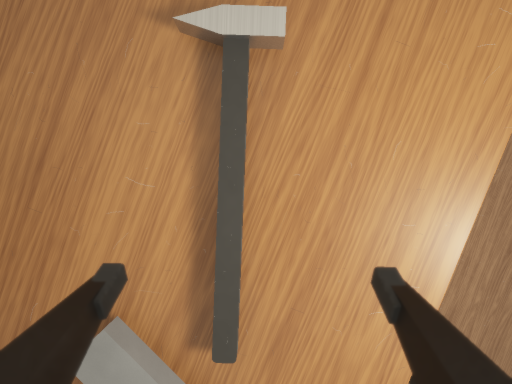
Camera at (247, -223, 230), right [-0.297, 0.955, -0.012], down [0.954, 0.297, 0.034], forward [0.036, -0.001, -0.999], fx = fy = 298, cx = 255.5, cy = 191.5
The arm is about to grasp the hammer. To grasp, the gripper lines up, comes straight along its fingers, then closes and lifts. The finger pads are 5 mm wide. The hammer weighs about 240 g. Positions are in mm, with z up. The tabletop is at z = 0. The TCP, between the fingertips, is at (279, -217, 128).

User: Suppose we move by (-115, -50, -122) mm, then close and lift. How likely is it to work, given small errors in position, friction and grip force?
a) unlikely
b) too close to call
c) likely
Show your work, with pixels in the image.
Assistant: Open fingertips: (178, 56) and (293, 56)
Their height above the table: 7 mm
Way in: clear.
The fingers overlap it by 11 mm from their tips.
Width at the pads: 17 mm
Once gripped, the pads press on it head-on.
Weight: about 240 g
Center of mass: (239, 57)
The pads can hold that.
Answer: c
